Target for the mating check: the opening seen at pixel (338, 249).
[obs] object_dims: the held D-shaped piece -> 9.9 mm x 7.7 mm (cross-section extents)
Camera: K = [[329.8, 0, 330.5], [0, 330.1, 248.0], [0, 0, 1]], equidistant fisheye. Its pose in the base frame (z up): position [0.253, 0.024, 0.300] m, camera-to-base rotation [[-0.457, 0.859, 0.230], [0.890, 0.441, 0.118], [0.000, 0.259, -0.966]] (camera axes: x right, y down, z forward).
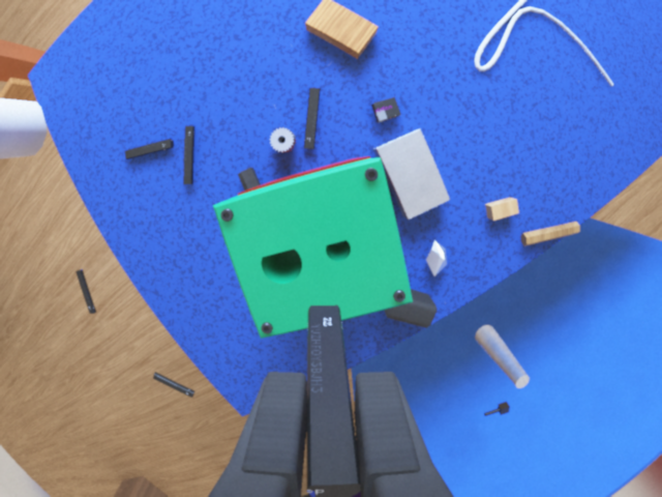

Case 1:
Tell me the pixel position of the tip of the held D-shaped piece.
(324, 313)
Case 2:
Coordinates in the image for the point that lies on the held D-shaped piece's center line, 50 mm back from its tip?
(332, 466)
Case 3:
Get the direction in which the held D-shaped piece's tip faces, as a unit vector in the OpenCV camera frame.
[-0.05, -0.43, 0.90]
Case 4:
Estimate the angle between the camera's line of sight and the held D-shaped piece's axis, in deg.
37°
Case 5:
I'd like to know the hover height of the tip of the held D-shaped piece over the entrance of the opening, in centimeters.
4.07 cm
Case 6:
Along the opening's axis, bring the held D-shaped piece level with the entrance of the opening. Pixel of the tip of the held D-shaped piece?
(326, 269)
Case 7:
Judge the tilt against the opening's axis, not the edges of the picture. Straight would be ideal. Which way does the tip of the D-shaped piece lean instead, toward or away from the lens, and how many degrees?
Toward the lens, 11°
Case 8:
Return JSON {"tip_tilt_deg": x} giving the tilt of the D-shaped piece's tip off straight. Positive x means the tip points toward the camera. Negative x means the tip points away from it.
{"tip_tilt_deg": 11}
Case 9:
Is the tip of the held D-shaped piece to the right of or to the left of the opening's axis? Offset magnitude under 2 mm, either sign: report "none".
left
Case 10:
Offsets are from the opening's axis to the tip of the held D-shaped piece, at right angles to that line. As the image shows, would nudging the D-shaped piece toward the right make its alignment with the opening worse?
No
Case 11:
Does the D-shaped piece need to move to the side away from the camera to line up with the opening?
No
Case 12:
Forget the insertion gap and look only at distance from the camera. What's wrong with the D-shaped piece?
Too far from the camera.
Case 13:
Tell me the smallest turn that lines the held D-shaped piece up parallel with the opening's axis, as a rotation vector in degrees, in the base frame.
[7, -8, 0]
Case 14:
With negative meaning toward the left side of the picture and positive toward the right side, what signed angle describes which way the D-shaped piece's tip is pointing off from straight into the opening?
-3°
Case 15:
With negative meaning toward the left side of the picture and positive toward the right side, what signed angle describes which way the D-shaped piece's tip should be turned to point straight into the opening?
+3°
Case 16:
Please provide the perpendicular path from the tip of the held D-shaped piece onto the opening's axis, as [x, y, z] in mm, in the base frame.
[-10.0, 0.5, 0.0]
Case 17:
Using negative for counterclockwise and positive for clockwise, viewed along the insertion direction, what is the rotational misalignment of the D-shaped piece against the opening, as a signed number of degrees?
+15°
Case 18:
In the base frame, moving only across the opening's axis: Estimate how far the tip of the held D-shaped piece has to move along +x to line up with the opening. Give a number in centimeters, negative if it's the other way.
-1.00
